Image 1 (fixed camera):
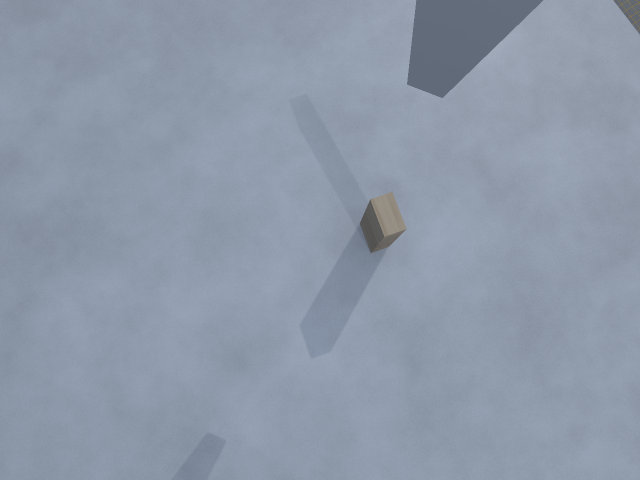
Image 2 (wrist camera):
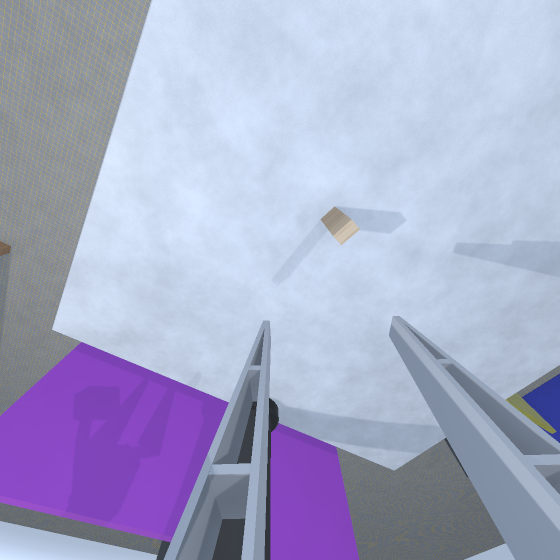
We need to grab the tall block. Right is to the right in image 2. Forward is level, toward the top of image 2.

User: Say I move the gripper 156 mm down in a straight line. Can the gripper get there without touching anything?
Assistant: No
